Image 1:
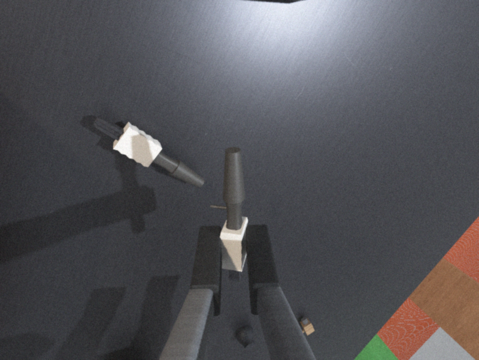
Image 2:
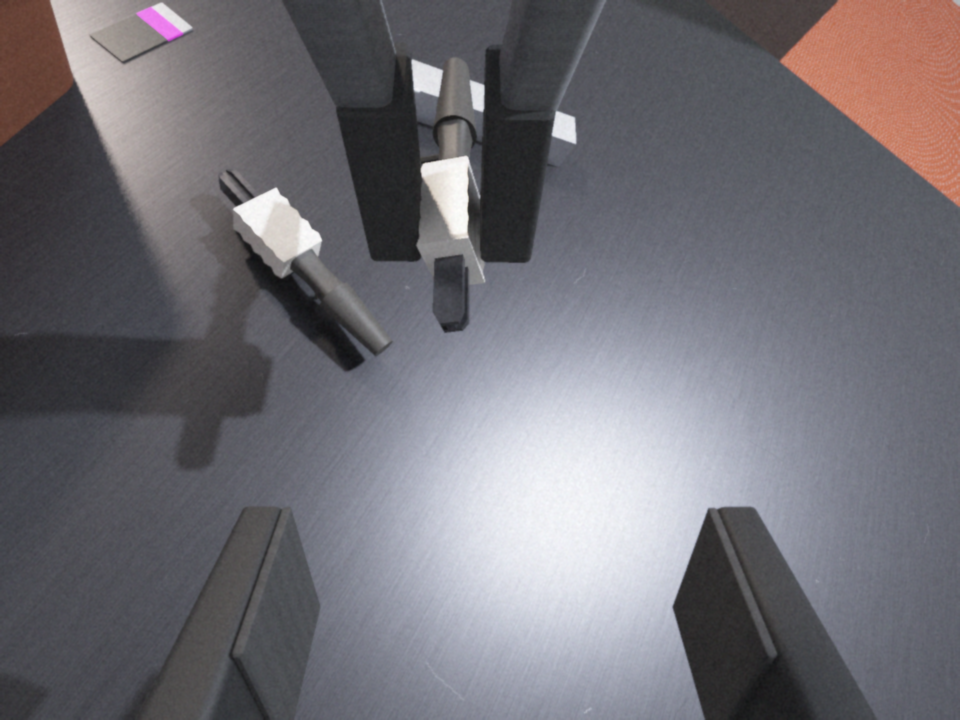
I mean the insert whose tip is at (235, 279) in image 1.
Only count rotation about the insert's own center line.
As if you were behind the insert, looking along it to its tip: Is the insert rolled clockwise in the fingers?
Yes
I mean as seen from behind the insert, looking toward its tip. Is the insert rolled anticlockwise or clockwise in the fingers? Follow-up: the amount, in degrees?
Clockwise, 14 degrees
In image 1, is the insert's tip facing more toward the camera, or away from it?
Away
